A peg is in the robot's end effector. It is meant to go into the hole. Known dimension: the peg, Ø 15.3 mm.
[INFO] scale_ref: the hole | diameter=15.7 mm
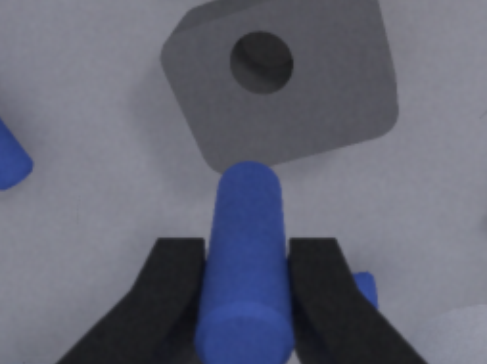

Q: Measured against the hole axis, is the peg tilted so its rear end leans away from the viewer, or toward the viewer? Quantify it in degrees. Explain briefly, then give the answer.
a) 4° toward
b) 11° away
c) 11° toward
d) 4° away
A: Tip at (249, 189)
50 mm back along its center line: (245, 298)
If it were straight, that would be at (209, 334)
The difference has a component of 39.6 px toward the viewer
At about 4.09 px/mm, that's 39.6 / 4.09 = 9.7 mm
Its rear end leans asin(9.7 / 50) = 11° that way, so its tip points away from the viewer
Answer: c
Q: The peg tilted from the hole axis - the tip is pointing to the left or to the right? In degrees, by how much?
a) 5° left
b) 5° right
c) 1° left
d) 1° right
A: a
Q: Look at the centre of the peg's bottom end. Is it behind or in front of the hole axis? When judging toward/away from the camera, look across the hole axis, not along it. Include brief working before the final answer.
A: Tip at (249, 189), hole at (261, 63)
Gap along the axis ≈ 22.2 mm
Pushed straight in, it lands at (261, 145)
Its miss has a component of 77.9 px away from the viewer
Scale that way ≈ 3.65 px/mm
Offset = 77.9 / 3.65 = 21.3 mm
Answer: Behind
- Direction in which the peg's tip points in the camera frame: [0.00, -0.50, 0.86]
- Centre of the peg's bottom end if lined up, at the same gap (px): (248, 101)
